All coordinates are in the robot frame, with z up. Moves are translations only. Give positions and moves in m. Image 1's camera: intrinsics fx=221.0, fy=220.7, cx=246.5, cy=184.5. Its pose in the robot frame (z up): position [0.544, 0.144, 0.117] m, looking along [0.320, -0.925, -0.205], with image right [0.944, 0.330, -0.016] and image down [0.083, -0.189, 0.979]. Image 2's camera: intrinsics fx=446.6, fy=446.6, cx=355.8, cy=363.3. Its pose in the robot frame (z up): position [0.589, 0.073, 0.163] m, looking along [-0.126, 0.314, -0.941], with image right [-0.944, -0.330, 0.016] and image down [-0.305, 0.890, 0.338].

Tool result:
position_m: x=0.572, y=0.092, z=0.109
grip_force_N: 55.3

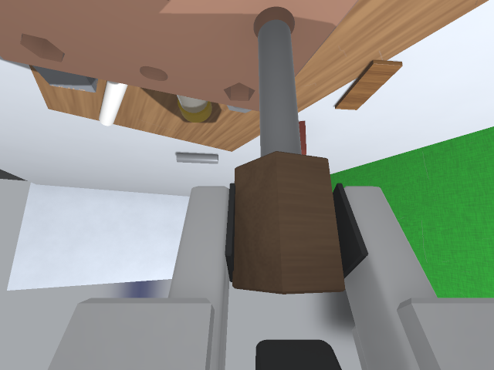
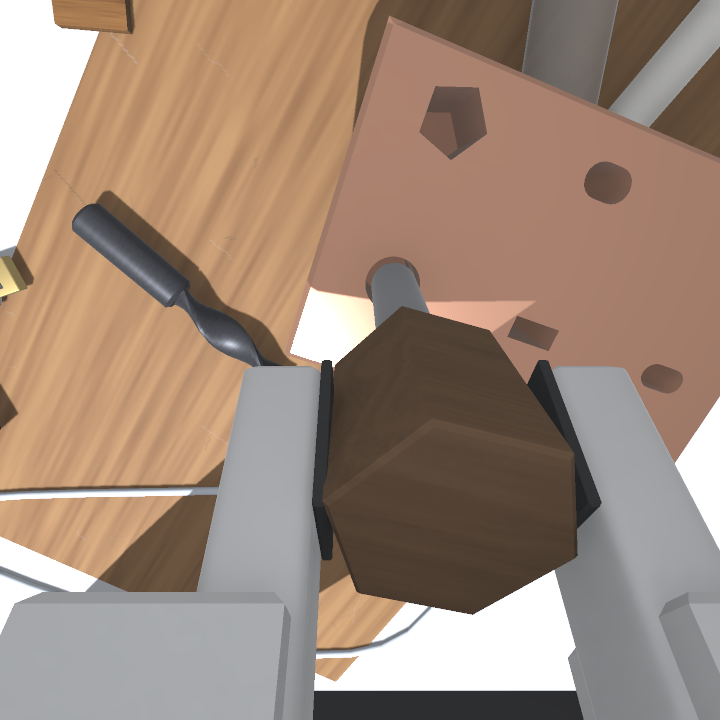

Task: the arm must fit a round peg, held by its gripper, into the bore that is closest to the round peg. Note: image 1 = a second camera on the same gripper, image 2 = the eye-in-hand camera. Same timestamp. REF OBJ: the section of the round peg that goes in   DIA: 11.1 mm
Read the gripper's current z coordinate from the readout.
0.109
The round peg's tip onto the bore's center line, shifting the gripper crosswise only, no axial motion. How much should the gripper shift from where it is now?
x=0.000, y=0.000, z=0.000
